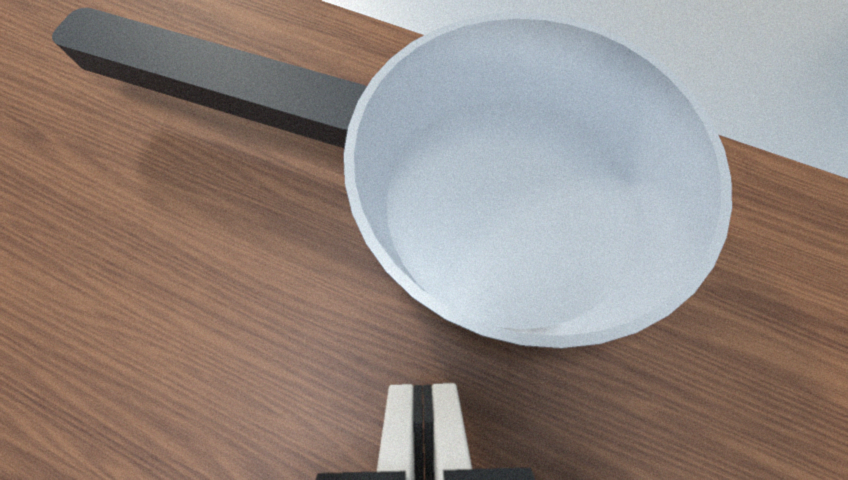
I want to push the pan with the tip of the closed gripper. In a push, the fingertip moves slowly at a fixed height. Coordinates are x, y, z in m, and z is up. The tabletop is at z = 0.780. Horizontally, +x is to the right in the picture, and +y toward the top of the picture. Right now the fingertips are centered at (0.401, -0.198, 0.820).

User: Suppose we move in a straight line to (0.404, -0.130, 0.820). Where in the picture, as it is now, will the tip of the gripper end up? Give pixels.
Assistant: (431, 207)

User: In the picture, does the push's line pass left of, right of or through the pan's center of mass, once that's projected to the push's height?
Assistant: Left of it

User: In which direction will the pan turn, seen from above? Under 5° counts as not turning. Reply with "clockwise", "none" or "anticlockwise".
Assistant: clockwise
